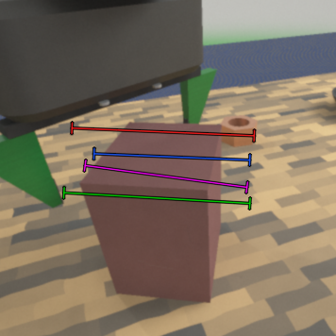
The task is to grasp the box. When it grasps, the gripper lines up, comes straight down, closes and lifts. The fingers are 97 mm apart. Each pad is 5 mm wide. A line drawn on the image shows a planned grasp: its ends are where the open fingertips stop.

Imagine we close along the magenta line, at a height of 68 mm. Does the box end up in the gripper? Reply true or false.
true
